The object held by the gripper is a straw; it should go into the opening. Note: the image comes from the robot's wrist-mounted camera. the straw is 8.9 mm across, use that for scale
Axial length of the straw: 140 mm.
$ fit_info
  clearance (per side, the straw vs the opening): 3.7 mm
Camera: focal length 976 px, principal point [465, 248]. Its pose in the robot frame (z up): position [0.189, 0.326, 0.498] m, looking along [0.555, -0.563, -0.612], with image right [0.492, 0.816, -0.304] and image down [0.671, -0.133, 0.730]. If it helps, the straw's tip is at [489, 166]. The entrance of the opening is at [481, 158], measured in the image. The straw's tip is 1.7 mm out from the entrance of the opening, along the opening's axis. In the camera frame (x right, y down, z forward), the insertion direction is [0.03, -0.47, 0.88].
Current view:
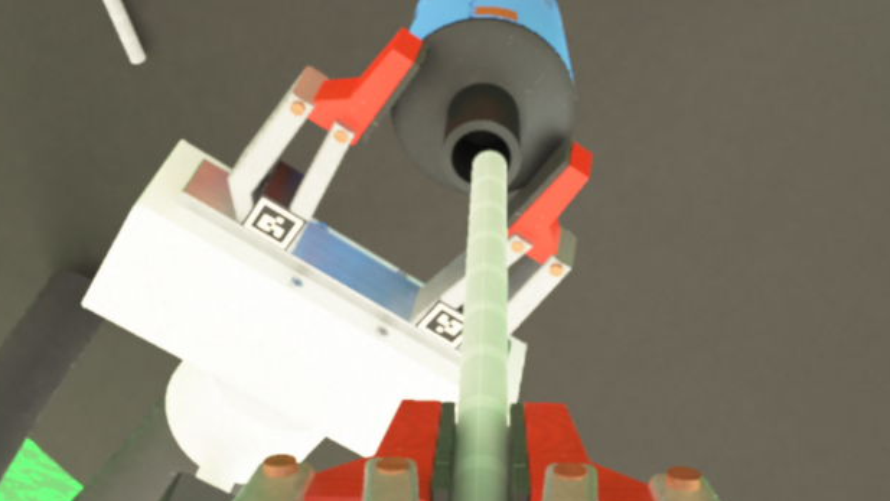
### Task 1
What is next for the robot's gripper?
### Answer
It's lined up and straight, so guide it straight in.
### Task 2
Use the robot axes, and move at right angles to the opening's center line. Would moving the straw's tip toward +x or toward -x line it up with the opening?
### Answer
-x
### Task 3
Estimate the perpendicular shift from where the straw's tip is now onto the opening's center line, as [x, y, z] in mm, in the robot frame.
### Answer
[-2.6, -1.3, 0.0]
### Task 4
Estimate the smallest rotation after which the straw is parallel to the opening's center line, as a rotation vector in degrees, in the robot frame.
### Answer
[0, 0, 0]
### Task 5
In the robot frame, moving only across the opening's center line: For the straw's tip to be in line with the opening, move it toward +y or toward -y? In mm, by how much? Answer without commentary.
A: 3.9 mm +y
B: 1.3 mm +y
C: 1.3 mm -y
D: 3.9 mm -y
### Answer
C
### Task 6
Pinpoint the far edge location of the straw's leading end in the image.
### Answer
[488, 181]
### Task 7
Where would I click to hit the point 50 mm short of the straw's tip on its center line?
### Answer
[487, 254]
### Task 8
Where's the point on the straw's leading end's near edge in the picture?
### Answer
[490, 151]
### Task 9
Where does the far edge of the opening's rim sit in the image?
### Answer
[480, 185]
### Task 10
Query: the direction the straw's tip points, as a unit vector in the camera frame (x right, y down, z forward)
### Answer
[0.03, -0.47, 0.88]
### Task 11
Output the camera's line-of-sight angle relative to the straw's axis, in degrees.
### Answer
23 degrees
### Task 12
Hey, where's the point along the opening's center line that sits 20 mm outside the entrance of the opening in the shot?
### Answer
[479, 189]
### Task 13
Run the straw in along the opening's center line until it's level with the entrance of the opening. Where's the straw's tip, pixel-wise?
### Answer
[489, 164]
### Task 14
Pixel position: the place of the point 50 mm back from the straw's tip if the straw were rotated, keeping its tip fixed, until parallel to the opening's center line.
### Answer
[487, 255]
